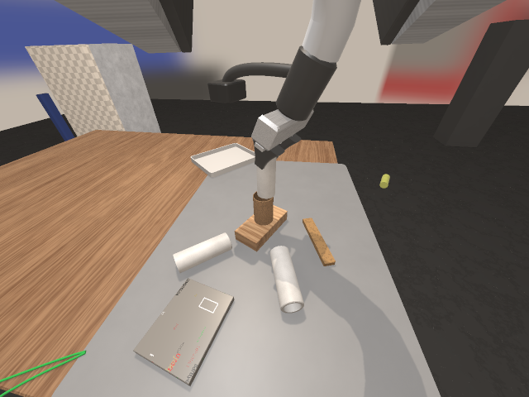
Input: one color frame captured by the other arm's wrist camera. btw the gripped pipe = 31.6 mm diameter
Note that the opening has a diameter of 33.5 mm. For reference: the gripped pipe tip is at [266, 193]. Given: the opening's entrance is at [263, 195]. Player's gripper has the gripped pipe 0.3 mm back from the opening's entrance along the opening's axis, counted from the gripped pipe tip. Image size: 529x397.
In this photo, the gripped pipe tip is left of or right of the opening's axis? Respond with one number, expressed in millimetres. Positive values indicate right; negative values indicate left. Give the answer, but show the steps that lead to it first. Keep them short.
Tip at [266, 193], opening at [263, 195]
Gap along the axis ≈ 0.3 mm
Pushed straight in, it lands at [266, 193]
Its miss has a component of 3.0 px right
Scale that way ≈ 0.57 px/mm
Offset = 3.0 / 0.57 = 5.3 mm
So: 5.3

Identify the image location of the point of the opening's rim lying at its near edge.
[263, 201]

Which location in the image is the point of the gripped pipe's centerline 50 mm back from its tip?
[266, 168]

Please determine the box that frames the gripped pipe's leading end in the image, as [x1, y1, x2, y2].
[257, 188, 275, 198]

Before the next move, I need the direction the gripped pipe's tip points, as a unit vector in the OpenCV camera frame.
[0.01, 0.80, 0.60]

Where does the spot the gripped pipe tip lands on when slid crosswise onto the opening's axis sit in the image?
[263, 195]

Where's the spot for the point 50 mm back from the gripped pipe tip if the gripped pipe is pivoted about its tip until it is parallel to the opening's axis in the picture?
[265, 168]
